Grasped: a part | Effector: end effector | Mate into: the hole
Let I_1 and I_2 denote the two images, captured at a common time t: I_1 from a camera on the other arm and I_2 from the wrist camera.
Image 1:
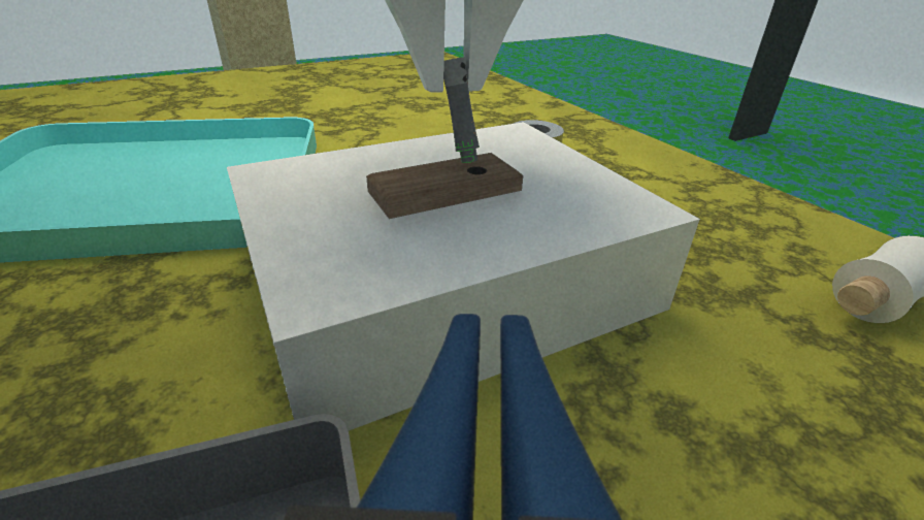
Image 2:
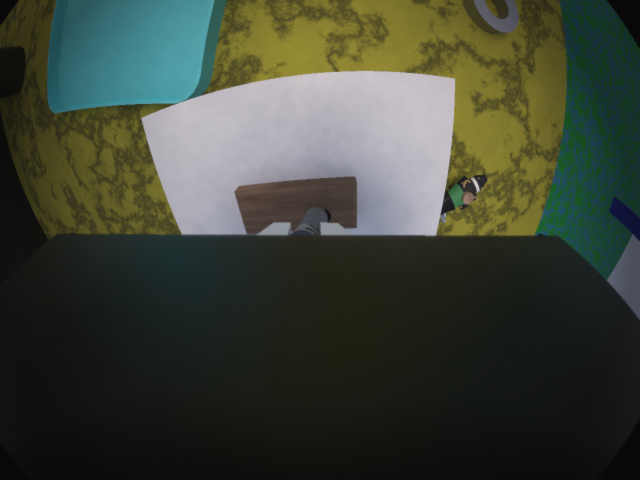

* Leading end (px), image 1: [469, 161]
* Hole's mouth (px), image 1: [477, 170]
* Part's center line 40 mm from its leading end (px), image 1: [453, 67]
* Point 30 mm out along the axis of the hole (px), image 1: [479, 103]
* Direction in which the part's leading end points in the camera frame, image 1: [0.18, 0.93, 0.34]
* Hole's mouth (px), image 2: [322, 216]
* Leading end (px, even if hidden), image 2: [317, 215]
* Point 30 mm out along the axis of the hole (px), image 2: [321, 252]
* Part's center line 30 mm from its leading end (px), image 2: [308, 232]
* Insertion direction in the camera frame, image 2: [0.05, -0.58, 0.81]
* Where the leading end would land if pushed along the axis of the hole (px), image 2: [317, 211]
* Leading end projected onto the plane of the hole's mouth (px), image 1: [469, 168]

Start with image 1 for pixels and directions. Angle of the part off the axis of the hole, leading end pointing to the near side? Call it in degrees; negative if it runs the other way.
14

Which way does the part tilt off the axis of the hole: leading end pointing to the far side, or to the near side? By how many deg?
Near side, 14 degrees

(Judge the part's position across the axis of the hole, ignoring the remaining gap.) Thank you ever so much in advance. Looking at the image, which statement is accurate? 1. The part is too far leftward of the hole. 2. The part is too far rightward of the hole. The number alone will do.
1

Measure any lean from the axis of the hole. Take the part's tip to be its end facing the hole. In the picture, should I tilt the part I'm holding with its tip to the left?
Yes

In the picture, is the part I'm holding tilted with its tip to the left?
No

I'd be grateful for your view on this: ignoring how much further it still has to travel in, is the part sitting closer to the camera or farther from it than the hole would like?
farther

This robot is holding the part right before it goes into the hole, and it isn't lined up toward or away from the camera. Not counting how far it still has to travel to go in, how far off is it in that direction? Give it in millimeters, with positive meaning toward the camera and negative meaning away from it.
-1.7 mm

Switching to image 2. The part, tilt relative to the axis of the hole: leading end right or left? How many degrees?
Right, 6 degrees

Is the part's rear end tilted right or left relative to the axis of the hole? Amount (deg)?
Left, 6 degrees
